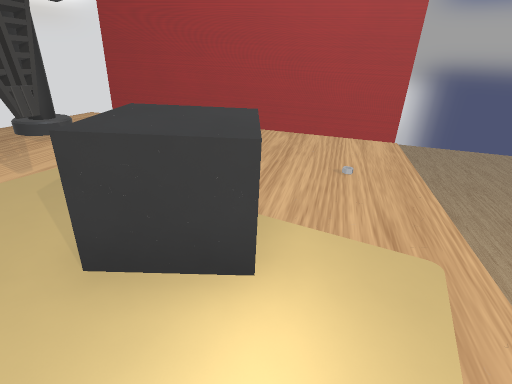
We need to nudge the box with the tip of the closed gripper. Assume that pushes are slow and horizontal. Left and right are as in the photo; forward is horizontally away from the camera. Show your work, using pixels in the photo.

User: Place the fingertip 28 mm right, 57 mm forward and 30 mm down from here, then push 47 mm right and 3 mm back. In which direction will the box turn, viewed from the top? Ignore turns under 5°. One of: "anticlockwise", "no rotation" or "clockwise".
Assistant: Center of mass: (184, 177)
Path: (111, 140) to (161, 144)
Looking along the push, its line passes 53 mm left of the center of mass.
Pushing on the left turns it clockwise.
Answer: clockwise
